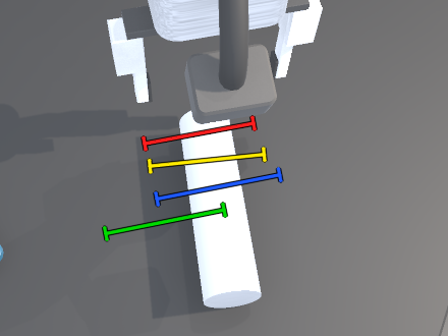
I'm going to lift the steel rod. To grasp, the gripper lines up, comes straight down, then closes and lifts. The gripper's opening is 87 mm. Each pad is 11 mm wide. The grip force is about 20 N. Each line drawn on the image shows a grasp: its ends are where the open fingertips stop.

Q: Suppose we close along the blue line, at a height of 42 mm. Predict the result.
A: The fingers miss it, and close on air.
